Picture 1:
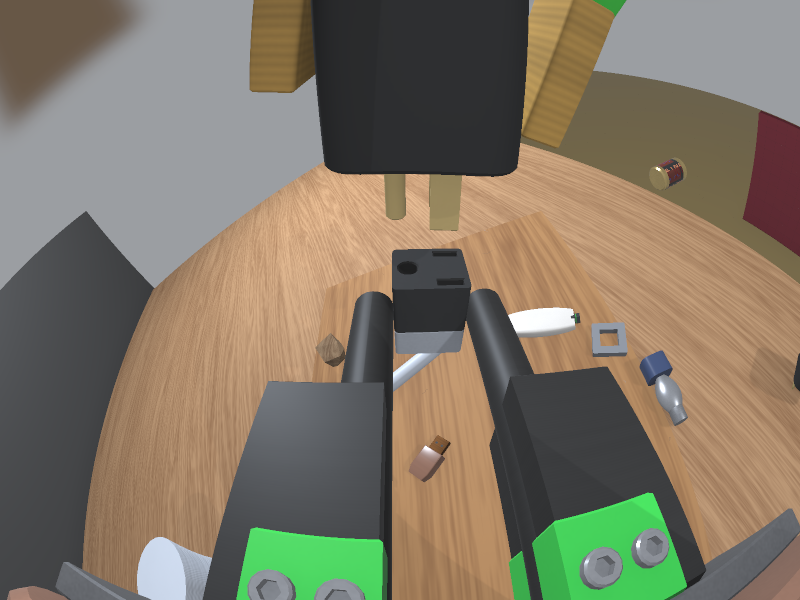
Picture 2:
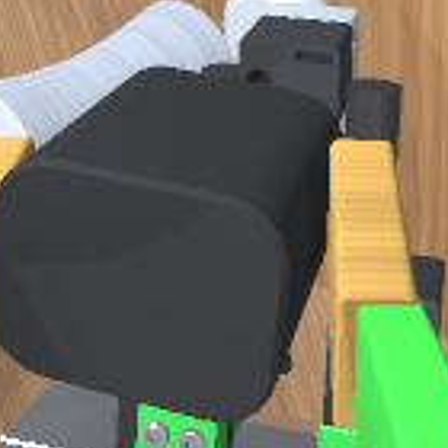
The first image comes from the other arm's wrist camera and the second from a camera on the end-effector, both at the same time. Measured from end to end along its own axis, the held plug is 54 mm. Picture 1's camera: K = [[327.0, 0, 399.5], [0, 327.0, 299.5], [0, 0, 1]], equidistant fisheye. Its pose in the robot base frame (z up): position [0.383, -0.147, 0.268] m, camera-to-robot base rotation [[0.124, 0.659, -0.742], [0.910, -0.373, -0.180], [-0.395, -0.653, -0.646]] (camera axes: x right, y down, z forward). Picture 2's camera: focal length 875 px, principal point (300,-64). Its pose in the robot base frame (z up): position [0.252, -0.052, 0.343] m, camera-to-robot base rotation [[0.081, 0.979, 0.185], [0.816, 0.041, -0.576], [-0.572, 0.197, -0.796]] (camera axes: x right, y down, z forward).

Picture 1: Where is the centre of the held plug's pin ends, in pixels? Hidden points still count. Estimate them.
(420,217)
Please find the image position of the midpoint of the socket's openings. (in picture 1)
(429,267)
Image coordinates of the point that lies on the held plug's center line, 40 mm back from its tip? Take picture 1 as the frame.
(420,42)
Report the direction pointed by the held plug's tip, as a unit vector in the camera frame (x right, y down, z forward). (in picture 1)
[0.02, 0.77, 0.64]
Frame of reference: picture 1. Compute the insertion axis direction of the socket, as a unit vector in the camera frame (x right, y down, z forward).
[0.02, 0.74, 0.68]
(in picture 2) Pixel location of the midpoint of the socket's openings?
(287,86)
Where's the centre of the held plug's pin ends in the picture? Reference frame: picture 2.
(250,129)
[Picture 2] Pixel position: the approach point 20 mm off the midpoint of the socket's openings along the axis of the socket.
(259,129)
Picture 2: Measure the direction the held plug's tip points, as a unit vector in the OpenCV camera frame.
[0.22, -0.16, 0.96]
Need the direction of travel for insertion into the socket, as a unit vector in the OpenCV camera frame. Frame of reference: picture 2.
[0.22, -0.21, 0.95]
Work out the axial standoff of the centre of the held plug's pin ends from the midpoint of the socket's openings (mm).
16 mm
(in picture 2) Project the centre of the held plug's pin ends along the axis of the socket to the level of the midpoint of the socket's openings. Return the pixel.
(273,94)
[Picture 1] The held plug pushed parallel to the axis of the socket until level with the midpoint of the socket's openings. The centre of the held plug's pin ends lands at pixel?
(419,271)
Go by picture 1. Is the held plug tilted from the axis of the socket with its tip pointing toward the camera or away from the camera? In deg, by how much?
toward, 3°
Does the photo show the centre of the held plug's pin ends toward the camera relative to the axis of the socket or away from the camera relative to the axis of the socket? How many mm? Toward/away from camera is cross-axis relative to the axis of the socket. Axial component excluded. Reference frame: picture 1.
toward, 2 mm
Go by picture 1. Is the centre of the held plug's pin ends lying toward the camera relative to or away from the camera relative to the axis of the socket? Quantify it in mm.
toward, 2 mm
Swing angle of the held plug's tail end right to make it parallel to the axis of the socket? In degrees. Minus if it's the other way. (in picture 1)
0
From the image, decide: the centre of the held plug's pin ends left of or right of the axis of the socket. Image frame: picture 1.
left
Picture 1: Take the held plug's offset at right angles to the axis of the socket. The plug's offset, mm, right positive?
-3 mm
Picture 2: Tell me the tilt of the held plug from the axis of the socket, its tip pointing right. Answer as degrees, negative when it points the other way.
0
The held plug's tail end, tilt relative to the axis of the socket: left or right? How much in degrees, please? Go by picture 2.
0°
